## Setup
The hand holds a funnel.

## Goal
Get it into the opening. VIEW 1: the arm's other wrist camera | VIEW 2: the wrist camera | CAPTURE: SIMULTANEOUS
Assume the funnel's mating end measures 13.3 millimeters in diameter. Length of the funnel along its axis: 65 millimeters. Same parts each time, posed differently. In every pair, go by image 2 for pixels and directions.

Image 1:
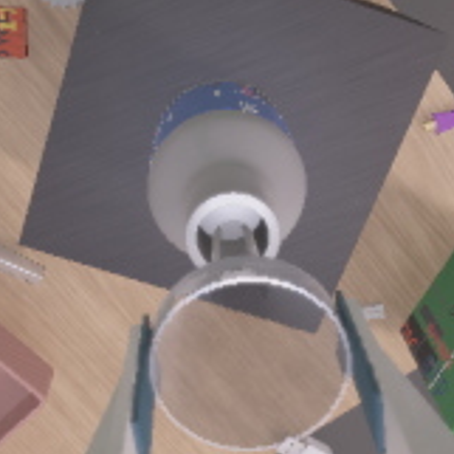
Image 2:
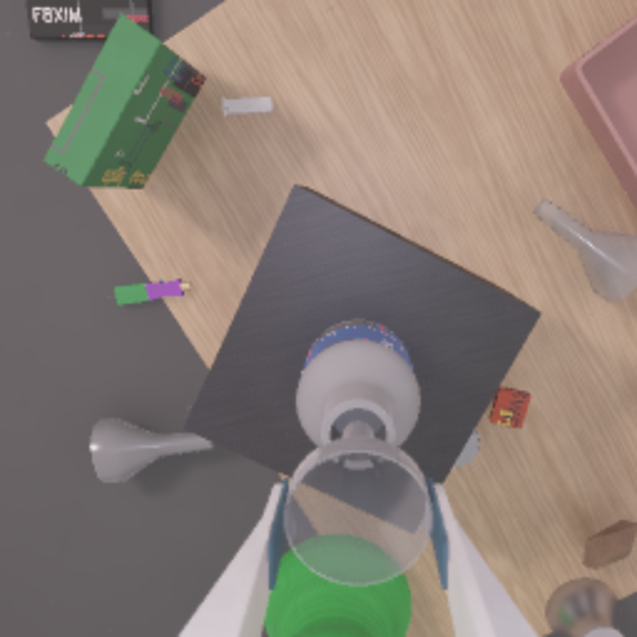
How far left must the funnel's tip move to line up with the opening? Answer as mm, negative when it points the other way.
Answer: 0.0
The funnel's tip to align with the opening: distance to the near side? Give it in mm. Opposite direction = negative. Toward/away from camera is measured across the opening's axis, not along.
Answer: 0.0
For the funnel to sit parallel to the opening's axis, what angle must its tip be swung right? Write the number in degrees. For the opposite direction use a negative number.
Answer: 0.0
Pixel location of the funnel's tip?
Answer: (358, 435)

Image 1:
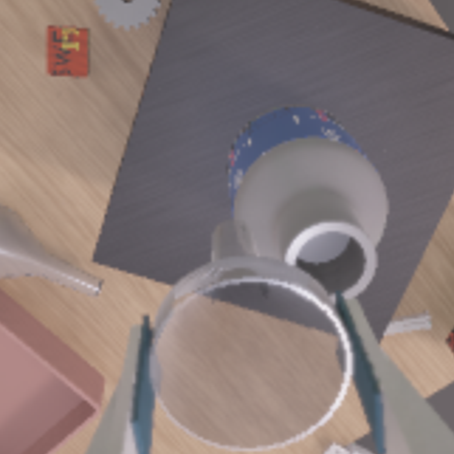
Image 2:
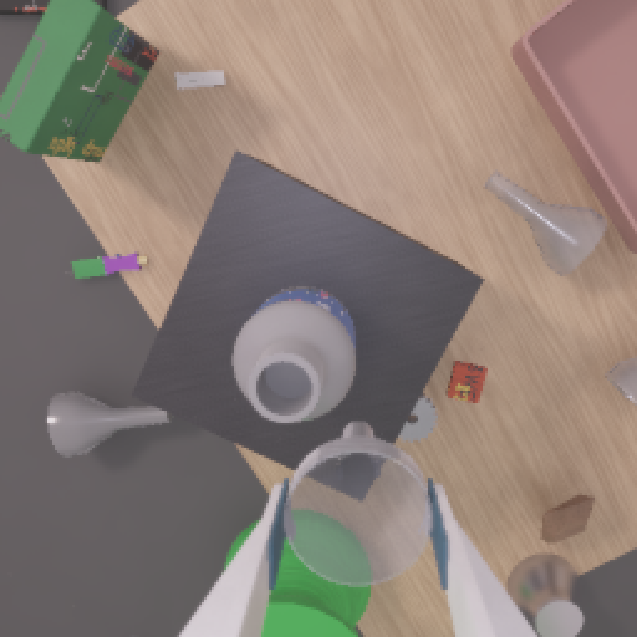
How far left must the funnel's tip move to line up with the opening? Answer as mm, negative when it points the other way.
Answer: +28.2
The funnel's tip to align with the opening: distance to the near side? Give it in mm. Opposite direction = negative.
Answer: +10.0
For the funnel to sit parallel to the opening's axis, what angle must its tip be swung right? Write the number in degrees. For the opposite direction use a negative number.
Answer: 0.0
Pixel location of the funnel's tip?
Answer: (358, 435)

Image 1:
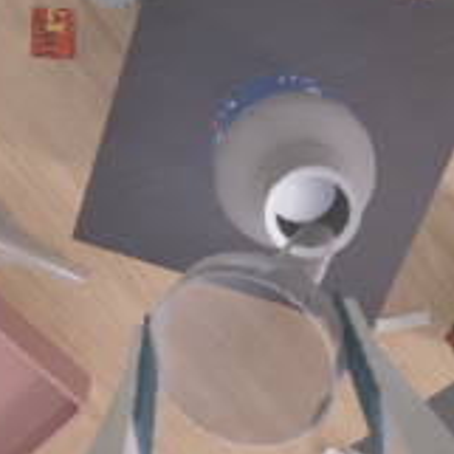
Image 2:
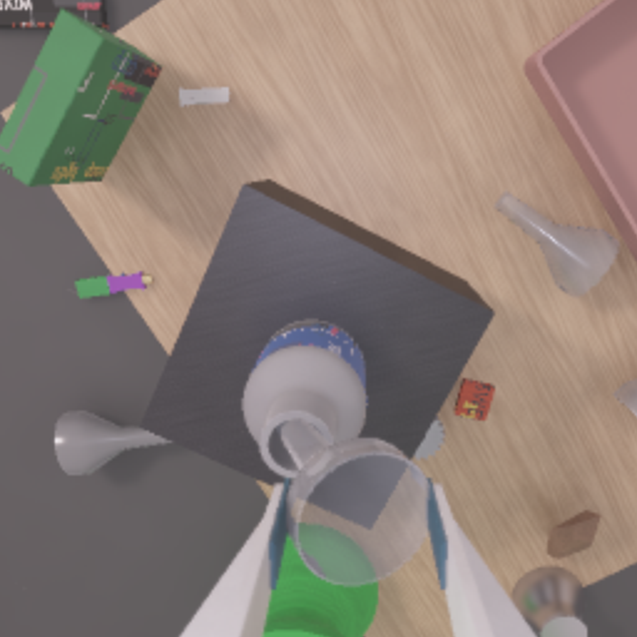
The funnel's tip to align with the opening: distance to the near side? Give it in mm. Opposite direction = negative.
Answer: -6.3
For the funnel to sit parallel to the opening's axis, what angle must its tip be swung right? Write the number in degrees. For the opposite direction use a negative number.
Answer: +20.6
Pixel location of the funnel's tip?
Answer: (295, 432)
